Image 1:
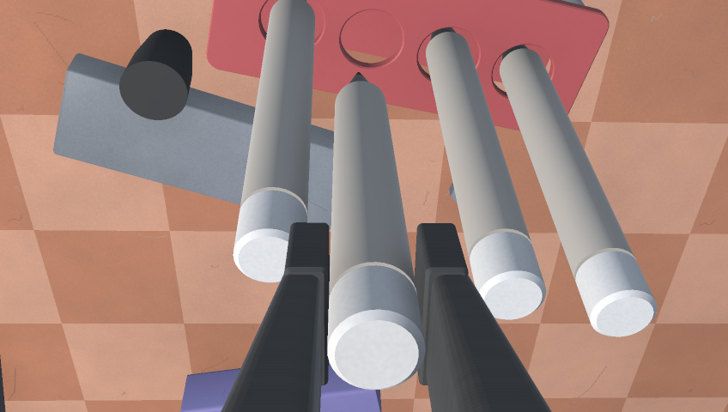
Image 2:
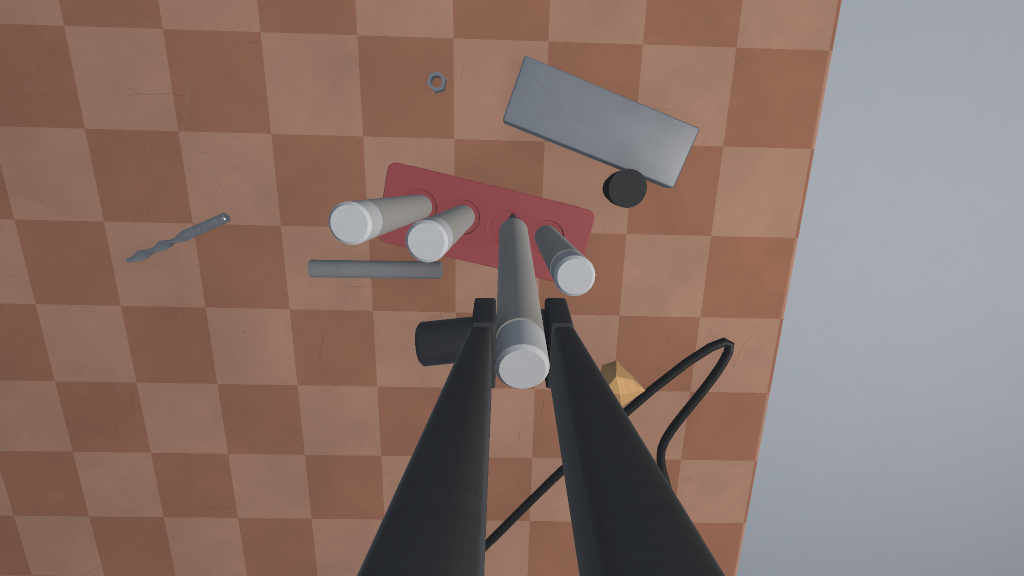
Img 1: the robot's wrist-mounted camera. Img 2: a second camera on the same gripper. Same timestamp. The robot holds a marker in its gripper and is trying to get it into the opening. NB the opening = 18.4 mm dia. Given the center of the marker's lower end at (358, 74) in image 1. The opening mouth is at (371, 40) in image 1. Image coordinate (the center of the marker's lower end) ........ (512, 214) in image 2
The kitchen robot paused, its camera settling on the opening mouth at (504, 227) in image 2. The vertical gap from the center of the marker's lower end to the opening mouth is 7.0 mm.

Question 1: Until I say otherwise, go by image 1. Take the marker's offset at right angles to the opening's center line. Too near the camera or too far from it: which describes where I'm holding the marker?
Too far from it.
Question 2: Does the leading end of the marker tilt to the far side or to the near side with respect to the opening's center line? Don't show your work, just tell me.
Far side
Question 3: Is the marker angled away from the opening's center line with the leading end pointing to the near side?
No
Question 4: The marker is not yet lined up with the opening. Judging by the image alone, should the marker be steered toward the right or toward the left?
Toward the right
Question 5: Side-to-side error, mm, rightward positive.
-5 mm
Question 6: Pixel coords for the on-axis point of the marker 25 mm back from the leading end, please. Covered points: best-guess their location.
(360, 100)
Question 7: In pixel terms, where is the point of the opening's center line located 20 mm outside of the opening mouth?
(374, 72)
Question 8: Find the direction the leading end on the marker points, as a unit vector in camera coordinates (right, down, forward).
[-0.02, -0.43, 0.90]
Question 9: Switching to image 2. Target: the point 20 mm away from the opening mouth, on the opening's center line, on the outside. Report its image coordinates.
(504, 231)
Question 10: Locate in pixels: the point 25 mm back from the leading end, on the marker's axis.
(513, 229)
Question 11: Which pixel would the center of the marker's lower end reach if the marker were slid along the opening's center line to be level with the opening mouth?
(512, 213)
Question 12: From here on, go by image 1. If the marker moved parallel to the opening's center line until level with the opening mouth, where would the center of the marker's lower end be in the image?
(357, 63)
